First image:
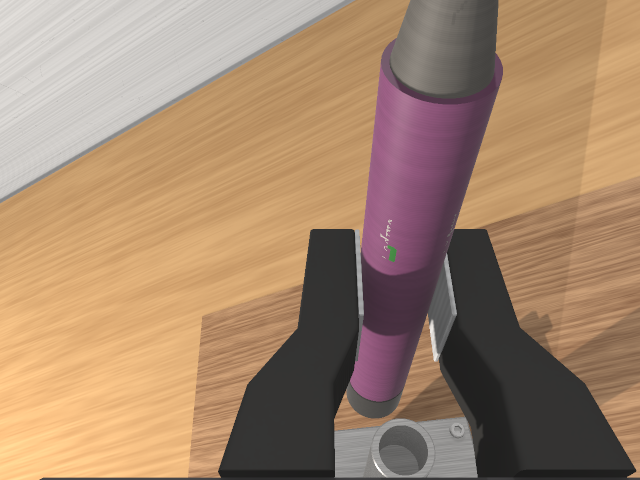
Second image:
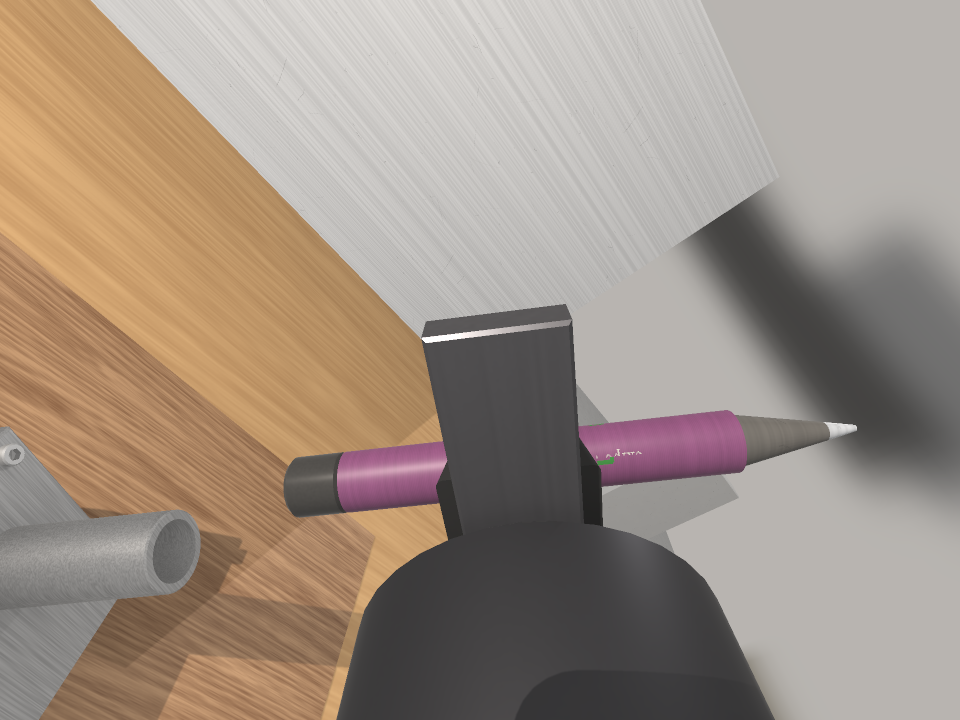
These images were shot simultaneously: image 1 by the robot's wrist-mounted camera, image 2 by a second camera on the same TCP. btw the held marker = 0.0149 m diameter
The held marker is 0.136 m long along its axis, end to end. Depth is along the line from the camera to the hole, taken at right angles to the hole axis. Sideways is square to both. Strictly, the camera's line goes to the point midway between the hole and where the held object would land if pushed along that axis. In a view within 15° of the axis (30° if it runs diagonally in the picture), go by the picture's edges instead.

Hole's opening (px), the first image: (403, 449)
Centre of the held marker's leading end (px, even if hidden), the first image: (373, 393)
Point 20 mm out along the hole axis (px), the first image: (411, 429)
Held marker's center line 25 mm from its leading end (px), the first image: (381, 353)
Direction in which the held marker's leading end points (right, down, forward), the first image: [0.00, 0.59, 0.81]
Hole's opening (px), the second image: (175, 550)
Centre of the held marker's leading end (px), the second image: (295, 487)
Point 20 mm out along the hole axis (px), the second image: (250, 543)
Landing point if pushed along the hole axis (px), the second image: (168, 500)
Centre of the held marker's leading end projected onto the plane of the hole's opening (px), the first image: (365, 432)
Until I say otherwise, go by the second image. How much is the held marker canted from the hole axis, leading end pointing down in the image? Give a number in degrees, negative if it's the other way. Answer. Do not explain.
0
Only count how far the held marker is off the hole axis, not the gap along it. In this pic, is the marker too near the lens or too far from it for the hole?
Too near
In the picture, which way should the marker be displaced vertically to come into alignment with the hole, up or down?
Down
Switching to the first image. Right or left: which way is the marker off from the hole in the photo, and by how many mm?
Left, 13 mm
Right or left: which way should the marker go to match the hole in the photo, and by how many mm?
Right, 13 mm
